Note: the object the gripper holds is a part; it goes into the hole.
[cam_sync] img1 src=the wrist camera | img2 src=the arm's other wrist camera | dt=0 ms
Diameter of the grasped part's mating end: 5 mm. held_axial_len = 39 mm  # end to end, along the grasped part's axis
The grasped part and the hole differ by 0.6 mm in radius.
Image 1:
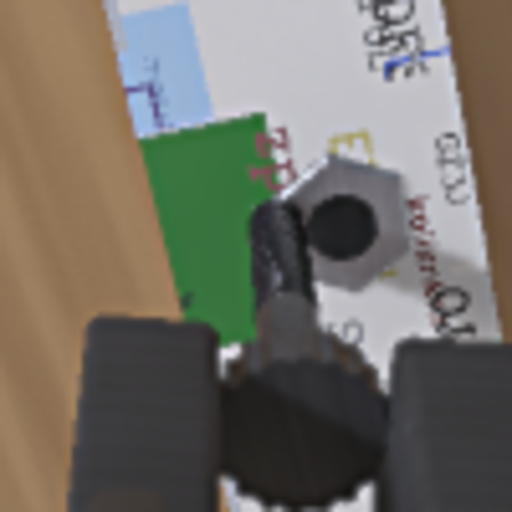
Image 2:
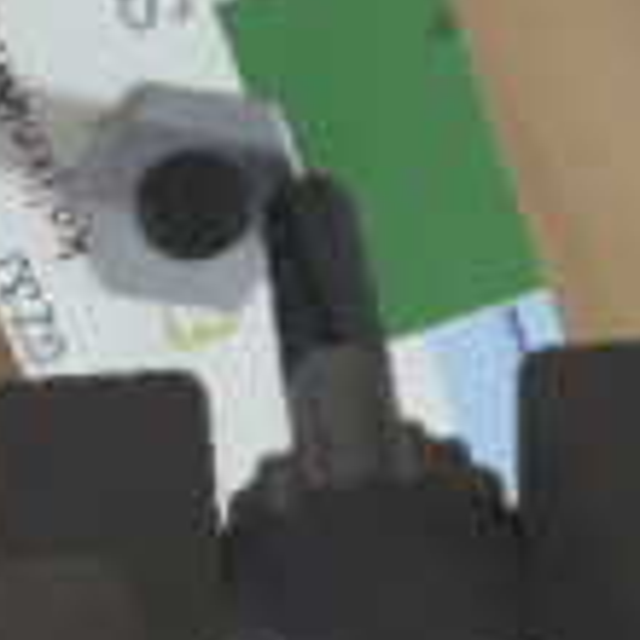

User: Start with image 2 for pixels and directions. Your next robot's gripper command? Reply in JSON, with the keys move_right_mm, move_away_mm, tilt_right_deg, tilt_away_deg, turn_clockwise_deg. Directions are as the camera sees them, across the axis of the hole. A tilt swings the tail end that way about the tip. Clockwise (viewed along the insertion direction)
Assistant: {"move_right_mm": -5.7, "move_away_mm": -0.8, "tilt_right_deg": 0, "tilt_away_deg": 0, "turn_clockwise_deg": 0}
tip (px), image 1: (276, 224)
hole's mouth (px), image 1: (342, 227)
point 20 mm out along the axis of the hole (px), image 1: (361, 324)
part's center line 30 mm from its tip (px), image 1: (294, 379)
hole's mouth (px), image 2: (192, 206)
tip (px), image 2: (308, 216)
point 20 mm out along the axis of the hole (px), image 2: (206, 379)
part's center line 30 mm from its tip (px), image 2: (359, 501)
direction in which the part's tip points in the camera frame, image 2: [-0.01, -0.49, 0.87]
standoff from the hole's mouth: 1 mm
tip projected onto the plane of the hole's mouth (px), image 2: (307, 206)
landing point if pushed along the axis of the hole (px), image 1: (276, 218)
